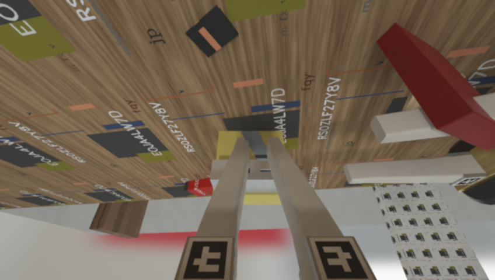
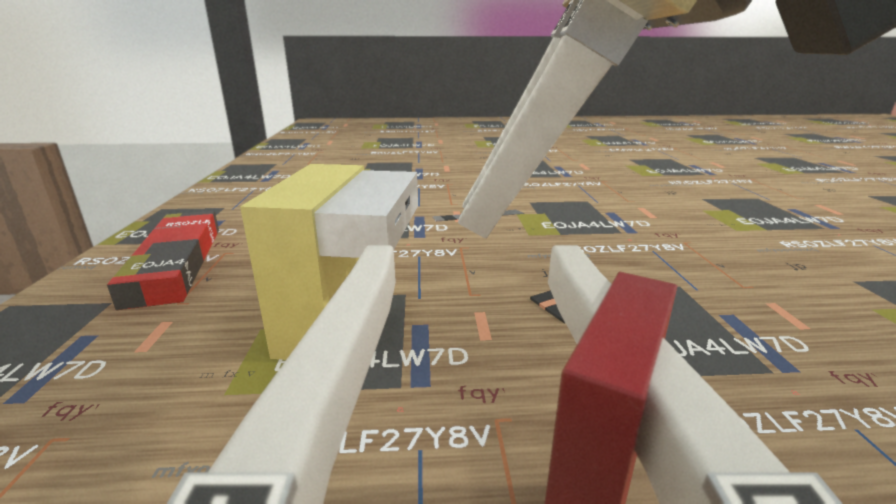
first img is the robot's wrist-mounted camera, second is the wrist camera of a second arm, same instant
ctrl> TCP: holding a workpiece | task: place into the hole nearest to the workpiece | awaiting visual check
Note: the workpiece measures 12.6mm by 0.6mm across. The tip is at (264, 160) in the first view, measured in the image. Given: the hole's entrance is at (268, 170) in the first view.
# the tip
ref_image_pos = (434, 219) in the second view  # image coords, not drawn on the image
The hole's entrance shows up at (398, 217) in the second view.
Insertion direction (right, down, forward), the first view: [0.00, 0.57, 0.82]
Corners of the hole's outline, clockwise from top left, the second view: (401, 211), (401, 214), (395, 224), (394, 221)
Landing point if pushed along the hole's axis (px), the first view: (263, 169)
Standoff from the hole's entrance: 16.7 mm

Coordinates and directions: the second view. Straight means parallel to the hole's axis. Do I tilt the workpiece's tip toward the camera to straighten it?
No.

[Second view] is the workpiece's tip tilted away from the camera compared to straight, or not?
no

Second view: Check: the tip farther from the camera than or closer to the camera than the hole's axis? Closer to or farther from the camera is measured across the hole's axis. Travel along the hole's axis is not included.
Farther
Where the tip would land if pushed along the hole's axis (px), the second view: (400, 217)
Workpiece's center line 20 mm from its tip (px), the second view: (473, 215)
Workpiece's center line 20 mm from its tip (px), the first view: (258, 148)
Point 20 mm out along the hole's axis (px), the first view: (270, 159)

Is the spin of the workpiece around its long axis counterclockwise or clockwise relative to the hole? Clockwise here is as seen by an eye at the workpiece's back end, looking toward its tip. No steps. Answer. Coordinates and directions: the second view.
Clockwise

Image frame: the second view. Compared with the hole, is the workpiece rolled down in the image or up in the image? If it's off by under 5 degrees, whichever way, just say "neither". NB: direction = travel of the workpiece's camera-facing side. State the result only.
Up
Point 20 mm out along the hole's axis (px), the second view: (439, 219)

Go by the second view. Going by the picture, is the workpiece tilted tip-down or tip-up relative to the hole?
tip-down

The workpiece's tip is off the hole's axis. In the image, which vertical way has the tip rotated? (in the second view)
Down

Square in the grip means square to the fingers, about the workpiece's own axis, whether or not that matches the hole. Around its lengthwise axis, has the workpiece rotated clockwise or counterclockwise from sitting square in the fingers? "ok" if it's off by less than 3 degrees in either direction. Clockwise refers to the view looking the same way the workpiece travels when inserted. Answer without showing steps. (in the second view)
Clockwise
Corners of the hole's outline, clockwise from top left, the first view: (260, 169), (275, 169), (275, 171), (260, 171)

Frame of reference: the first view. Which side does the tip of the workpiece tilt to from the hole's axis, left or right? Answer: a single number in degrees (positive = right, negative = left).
17.2

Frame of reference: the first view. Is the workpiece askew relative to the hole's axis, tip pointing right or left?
Right

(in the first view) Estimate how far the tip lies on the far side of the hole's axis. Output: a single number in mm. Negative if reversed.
0.6
